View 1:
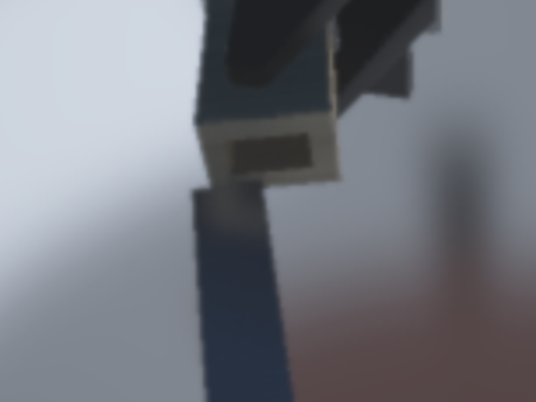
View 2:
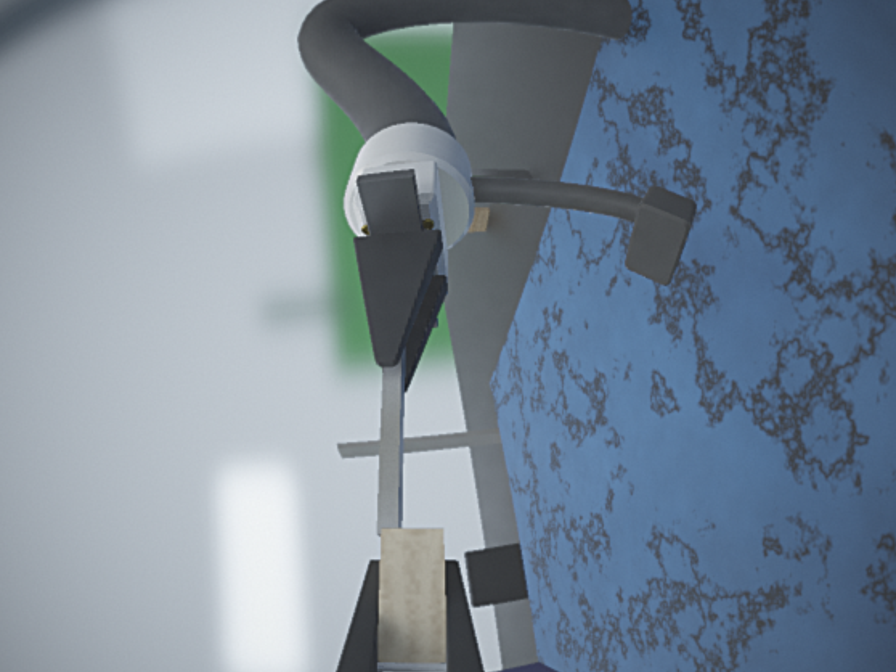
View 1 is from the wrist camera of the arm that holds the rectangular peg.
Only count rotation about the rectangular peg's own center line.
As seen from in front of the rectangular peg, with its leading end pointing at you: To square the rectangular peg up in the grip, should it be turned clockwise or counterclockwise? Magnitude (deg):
counterclockwise, 4 degrees
